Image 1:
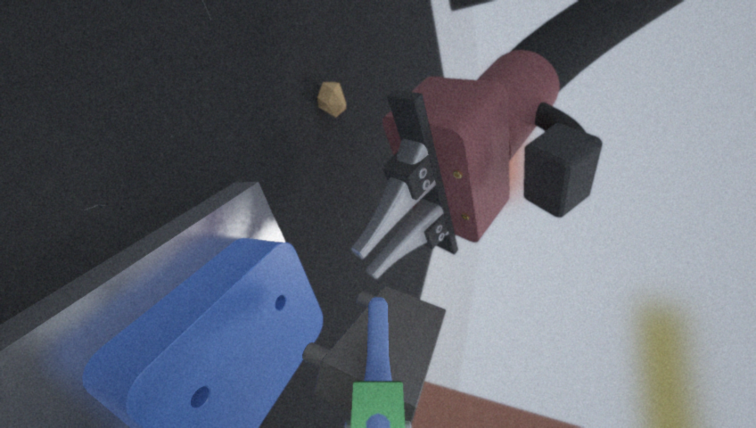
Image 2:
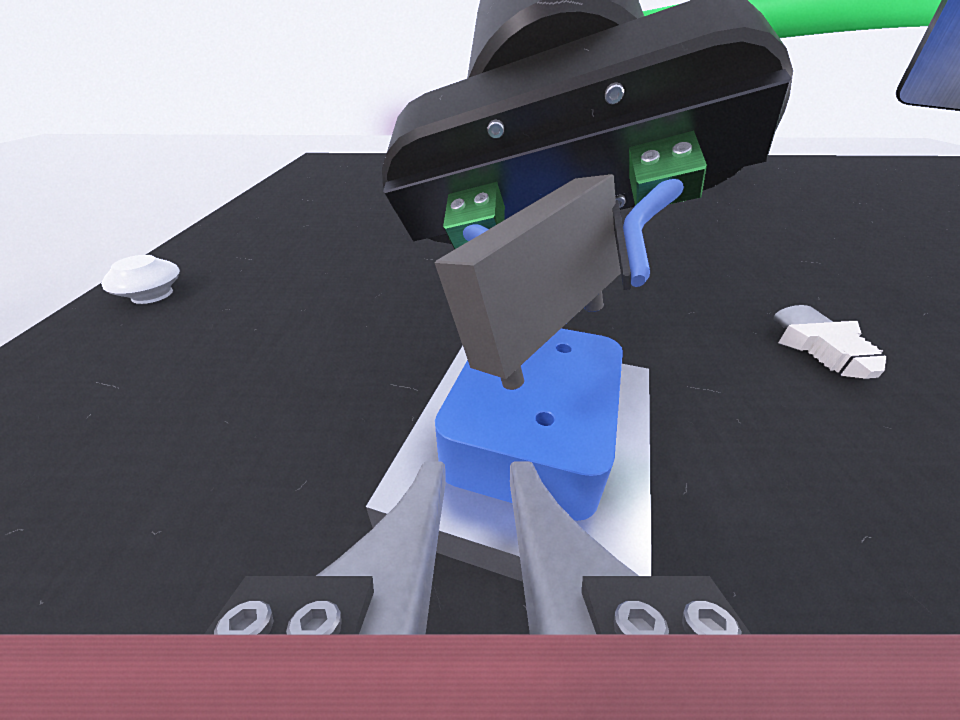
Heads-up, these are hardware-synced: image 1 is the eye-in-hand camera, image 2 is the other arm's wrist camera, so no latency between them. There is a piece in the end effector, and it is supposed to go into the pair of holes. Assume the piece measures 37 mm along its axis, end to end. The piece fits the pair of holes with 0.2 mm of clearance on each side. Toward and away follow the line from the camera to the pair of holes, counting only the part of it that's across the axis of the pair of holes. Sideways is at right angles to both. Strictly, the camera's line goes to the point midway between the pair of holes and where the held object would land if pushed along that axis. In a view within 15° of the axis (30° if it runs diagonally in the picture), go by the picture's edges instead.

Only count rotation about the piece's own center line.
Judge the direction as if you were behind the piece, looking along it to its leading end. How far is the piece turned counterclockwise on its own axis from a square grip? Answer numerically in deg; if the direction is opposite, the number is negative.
-32
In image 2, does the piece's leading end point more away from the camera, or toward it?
away
